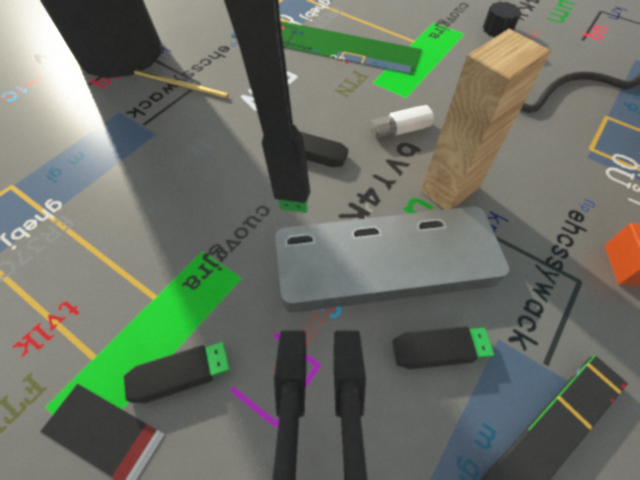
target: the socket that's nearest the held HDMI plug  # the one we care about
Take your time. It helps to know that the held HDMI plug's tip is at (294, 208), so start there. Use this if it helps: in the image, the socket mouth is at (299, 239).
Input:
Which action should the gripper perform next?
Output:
Tilt the held HDMI plug's tail end 5° right and 9° toward the camera, pivoting on its tip. Roll it 23° counterclockwise, as seen from its tail end. Move the held HDMI plug 1.6 mm right and 1.7 mm toward the camera. Then guide it straight in.

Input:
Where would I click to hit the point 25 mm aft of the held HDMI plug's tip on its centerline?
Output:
(287, 169)

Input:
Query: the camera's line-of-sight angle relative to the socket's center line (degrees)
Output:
32°

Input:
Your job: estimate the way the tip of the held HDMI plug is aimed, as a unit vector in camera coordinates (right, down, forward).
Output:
[0.08, 0.65, 0.76]

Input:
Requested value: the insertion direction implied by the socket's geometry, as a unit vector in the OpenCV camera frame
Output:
[-0.01, 0.53, 0.84]

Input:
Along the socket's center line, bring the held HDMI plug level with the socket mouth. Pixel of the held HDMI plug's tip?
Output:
(296, 237)

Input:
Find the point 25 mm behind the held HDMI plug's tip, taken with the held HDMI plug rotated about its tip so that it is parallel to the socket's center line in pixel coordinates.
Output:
(292, 175)
